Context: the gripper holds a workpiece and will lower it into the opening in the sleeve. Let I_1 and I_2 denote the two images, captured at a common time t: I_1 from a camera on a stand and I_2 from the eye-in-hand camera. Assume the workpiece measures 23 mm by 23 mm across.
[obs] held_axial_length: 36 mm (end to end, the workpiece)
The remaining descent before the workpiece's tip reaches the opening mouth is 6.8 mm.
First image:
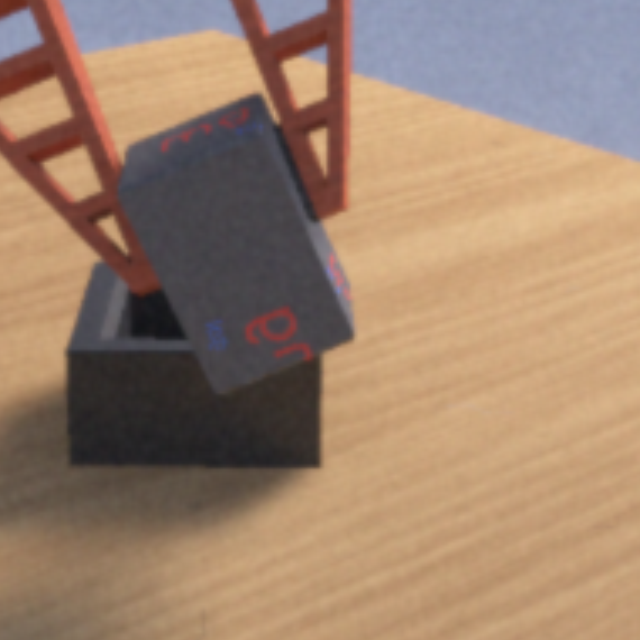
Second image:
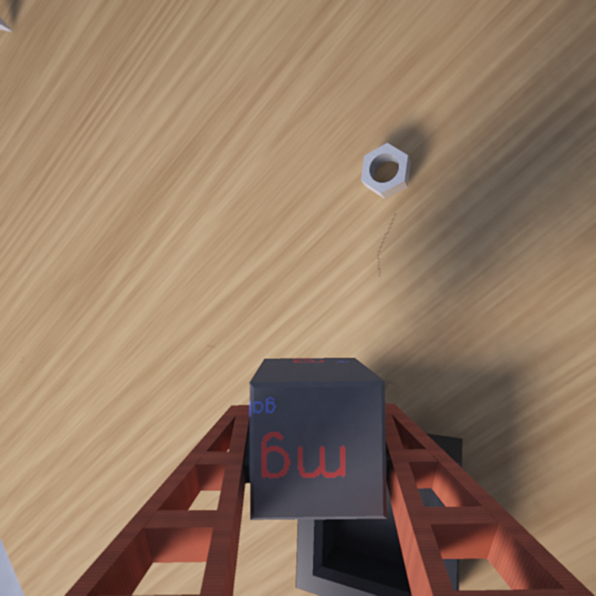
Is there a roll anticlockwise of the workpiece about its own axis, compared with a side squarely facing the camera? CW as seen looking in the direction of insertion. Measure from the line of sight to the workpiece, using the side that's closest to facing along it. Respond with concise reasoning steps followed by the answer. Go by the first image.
Across its tip, its midline runs from (223, 366) to (349, 315)
Square to the camera, that would run from (224, 370) to (348, 311)
So it's rolled about 9° clockwise
Final answer: No
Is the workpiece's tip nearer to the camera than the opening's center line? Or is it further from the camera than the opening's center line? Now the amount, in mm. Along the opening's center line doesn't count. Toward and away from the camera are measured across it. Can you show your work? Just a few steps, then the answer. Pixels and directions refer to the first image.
The first image: tip at (286, 341), opening at (202, 304)
The second image: tip at (309, 402), opening at (371, 531)
Let g be the gap along the axis, d the offset away from the first image's camera, and s the offset to the right in the first image
s ≈ 13.6 mm
In the first image it looks -5.9 mm out along the axis: 0.93 g + 0.37 d - 0.01 s = -5.9
In the second image it looks -17.4 mm out along the axis: 0.51 g + 0.79 d + 0.36 s = -17.4
Solving: g = 6.8 mm, d = -32.6 mm
Final answer: 32.6 mm nearer
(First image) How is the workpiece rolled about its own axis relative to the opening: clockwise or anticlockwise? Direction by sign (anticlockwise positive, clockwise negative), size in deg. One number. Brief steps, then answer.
Across its tip, its midline runs from (223, 366) to (349, 315)
Matched to the opening, that would run from (223, 365) to (349, 316)
So it's rolled about 2° anticlockwise
Final answer: +2
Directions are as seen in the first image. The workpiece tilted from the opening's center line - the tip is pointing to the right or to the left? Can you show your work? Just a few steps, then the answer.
Tip at (286, 341)
30 mm back along its center line: (205, 172)
If it were straight, that would be at (286, 156)
The difference has a component of 81.2 px to the left
At about 6.71 px/mm, that's 81.2 / 6.71 = 12.1 mm
Its back end leans asin(12.1 / 30) = 24° that way, so its tip points to the right
Final answer: Right
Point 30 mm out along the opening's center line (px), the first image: (199, 136)
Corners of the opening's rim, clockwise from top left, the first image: (128, 274), (284, 276), (280, 336), (112, 334)
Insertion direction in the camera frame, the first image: [-0.04, 0.93, 0.38]
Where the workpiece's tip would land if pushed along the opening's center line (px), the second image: (319, 397)
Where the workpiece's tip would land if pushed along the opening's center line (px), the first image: (286, 380)
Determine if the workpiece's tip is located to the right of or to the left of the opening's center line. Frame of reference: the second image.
Left
